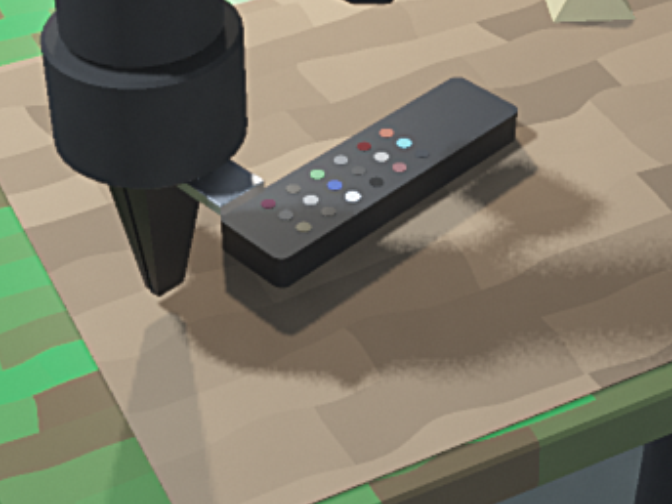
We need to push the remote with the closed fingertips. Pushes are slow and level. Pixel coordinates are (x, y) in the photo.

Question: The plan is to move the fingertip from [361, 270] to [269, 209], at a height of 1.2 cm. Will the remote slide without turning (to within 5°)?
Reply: No.
